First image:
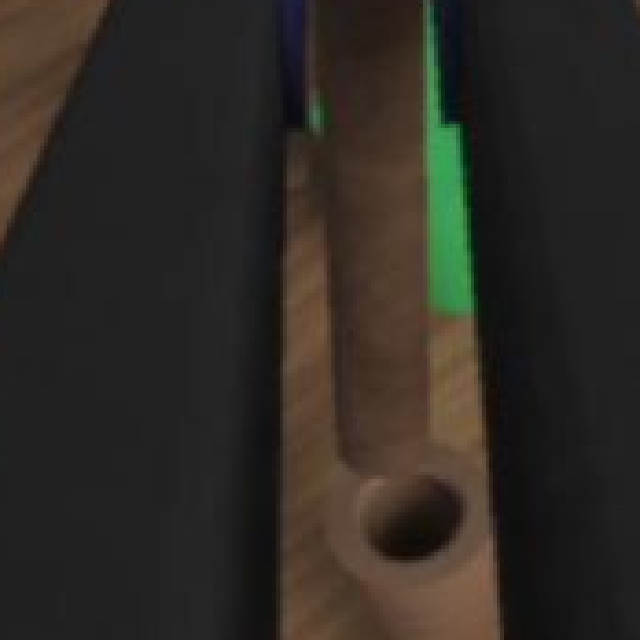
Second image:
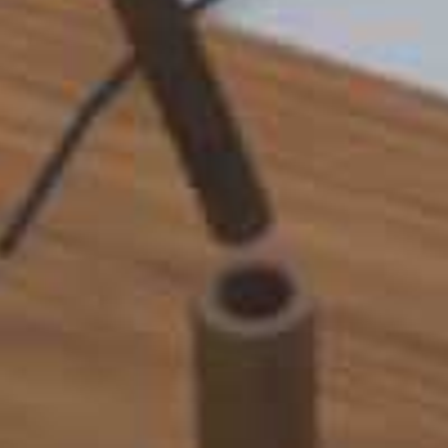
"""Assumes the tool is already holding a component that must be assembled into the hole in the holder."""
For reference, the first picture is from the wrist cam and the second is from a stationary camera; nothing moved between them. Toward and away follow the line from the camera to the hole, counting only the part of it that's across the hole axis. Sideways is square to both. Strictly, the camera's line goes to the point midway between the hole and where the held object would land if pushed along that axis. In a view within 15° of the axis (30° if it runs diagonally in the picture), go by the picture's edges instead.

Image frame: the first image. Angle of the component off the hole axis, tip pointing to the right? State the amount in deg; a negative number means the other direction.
-14
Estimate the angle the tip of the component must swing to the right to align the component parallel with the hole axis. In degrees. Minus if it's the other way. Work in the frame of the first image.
14
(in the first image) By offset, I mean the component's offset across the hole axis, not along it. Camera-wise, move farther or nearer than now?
Nearer
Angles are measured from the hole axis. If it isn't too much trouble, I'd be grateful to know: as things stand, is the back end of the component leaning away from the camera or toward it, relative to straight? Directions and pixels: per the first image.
Away
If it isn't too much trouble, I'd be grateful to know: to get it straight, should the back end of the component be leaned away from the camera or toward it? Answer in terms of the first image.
Toward
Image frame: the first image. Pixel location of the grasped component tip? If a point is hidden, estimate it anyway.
(383, 445)
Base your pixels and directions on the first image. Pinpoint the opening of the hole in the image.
(409, 512)
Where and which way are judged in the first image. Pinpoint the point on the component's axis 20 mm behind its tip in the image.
(378, 290)
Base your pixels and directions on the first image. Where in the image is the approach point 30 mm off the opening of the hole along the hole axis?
(344, 363)
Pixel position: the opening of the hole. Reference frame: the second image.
(253, 291)
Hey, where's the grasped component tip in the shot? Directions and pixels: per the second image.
(243, 225)
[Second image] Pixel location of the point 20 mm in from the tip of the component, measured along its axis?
(195, 112)
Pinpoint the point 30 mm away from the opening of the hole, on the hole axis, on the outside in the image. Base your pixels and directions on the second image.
(248, 125)
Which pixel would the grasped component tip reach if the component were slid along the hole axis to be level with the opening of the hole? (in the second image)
(246, 293)
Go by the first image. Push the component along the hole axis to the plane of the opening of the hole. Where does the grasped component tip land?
(408, 503)
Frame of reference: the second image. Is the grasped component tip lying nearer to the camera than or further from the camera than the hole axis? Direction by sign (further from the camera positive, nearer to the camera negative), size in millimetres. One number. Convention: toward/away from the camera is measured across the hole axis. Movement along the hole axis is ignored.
-0.4
